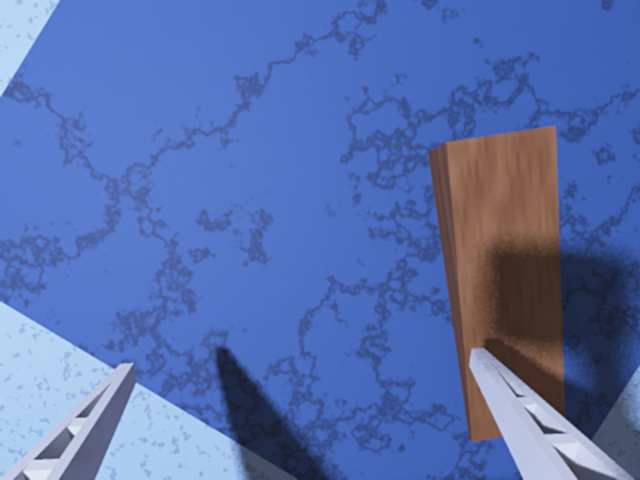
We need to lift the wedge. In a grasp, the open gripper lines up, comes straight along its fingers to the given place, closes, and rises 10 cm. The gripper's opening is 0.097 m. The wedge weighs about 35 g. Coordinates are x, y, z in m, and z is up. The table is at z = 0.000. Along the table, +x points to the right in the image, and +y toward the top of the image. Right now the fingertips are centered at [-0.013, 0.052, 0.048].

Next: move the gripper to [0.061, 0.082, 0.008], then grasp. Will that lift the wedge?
Yes.
